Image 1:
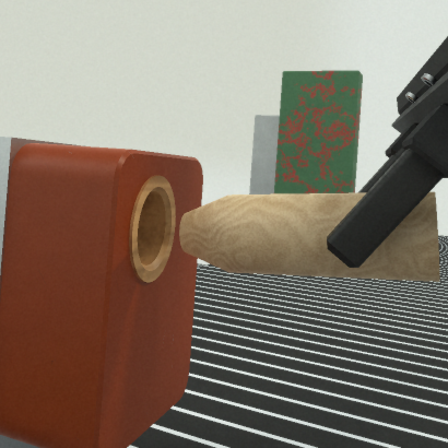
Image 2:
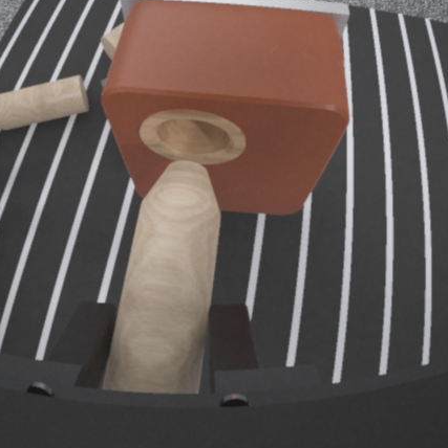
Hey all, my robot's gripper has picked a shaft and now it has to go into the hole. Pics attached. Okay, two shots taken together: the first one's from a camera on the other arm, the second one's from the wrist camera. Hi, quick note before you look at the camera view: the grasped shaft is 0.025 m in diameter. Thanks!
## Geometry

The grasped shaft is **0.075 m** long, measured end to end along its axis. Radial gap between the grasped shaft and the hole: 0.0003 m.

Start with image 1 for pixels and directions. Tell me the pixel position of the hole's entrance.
(155, 228)
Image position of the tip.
(186, 232)
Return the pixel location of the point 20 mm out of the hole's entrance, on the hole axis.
(211, 235)
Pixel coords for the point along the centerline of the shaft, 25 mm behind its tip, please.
(260, 233)
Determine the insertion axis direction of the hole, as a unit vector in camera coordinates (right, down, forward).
[-0.90, -0.06, 0.42]
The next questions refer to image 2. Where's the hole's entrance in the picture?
(192, 141)
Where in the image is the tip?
(187, 171)
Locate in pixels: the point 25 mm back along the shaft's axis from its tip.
(175, 241)
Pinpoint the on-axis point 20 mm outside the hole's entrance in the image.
(184, 195)
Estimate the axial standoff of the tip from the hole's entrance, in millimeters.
11.4
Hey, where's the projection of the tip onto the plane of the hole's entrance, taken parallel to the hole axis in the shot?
(191, 141)
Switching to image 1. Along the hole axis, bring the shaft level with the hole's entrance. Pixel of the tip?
(155, 228)
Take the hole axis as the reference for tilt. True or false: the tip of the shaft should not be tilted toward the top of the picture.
False
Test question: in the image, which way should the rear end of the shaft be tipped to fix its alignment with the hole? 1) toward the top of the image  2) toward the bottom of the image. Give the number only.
2
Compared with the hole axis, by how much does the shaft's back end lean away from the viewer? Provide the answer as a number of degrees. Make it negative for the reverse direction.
-1
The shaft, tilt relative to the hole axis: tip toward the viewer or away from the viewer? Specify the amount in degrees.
1° away
